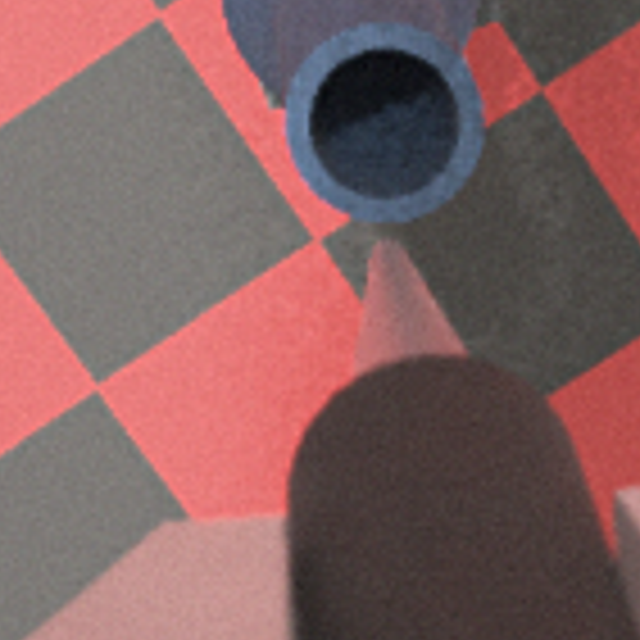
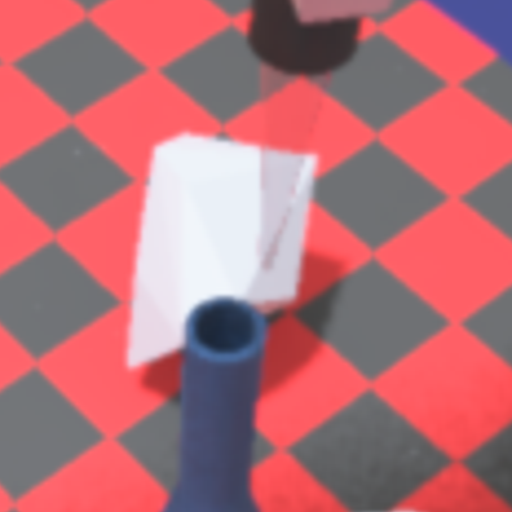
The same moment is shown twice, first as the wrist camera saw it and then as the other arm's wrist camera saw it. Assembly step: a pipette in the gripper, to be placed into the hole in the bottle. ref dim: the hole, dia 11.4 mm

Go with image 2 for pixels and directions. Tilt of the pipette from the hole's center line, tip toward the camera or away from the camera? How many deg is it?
Toward, 0.8°

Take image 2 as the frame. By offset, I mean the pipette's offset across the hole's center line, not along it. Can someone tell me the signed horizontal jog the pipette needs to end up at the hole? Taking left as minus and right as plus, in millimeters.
-6 mm

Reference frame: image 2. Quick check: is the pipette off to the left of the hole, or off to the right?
It's off to the right.
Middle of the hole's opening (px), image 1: [384, 124]
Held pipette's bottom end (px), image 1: [387, 253]
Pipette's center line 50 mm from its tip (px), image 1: [435, 502]
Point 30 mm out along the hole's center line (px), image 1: [405, 206]
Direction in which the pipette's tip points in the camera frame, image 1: [-0.09, -0.38, 0.92]
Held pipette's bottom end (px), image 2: [264, 265]
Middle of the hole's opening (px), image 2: [225, 328]
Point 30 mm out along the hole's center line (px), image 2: [233, 214]
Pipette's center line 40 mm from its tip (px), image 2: [294, 85]
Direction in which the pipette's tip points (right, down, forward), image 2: [-0.01, 0.48, 0.88]
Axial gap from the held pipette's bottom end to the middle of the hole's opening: 17 mm
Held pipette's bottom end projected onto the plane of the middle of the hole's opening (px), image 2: [258, 328]
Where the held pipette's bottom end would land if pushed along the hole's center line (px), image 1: [377, 203]
